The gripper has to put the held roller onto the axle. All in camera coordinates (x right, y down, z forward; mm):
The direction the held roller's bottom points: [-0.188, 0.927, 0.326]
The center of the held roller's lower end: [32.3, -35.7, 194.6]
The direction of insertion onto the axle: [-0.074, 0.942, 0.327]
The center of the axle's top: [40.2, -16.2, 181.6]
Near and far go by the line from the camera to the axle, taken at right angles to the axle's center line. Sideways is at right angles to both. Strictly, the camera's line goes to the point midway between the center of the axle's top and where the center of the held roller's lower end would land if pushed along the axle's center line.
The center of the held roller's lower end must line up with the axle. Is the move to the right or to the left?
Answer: right

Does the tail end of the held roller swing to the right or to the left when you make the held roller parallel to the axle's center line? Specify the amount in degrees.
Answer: 6 degrees left

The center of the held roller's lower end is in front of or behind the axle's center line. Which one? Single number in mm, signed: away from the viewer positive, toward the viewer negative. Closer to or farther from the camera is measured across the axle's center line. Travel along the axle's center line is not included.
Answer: 16.5
